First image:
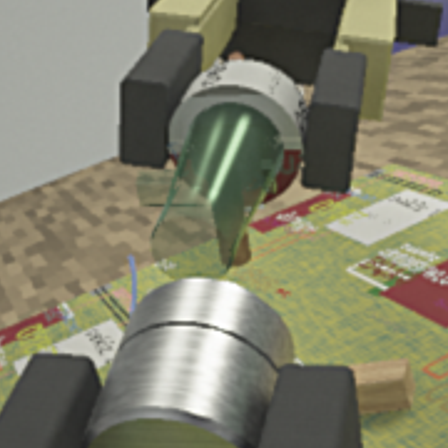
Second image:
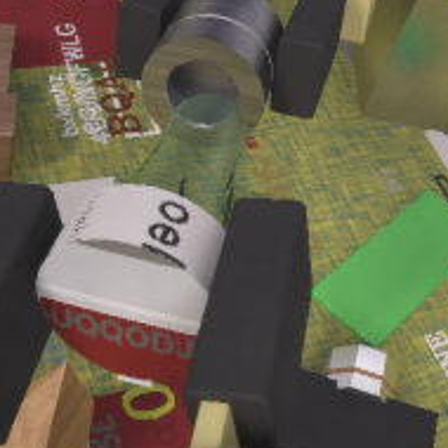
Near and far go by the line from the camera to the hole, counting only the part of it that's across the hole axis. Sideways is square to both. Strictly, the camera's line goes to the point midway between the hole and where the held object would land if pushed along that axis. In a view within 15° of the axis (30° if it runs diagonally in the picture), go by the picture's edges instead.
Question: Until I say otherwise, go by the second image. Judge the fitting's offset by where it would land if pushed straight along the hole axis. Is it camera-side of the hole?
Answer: Yes.

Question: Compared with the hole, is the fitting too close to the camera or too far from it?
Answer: Too close

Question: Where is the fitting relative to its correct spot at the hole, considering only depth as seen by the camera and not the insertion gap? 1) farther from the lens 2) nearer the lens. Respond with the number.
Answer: 2

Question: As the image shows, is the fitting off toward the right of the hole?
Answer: Yes

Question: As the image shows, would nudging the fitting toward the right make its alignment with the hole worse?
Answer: Yes
